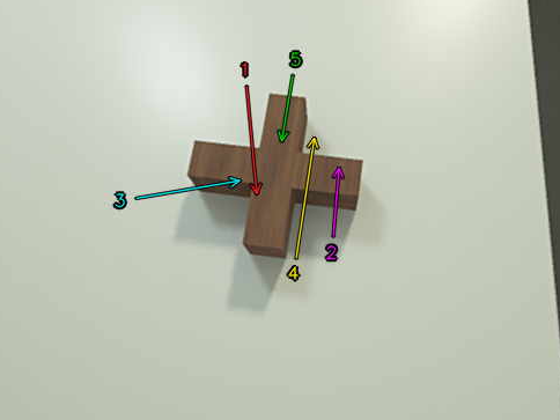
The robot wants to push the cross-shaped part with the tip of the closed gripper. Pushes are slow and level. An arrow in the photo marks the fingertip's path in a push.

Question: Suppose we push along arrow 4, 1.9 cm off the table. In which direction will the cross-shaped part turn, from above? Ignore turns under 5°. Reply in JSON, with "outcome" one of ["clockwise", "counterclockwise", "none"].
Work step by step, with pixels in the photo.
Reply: The push goes from [296, 258] to [314, 138].
In the photo, it goes mostly up.
The center of mass is at [277, 176]. Projected to the push's height, it's at [276, 171].
The push's line passes right of the center of mass.
Pushing up, right of the center of mass, turns it counterclockwise.
Answer: {"outcome": "counterclockwise"}
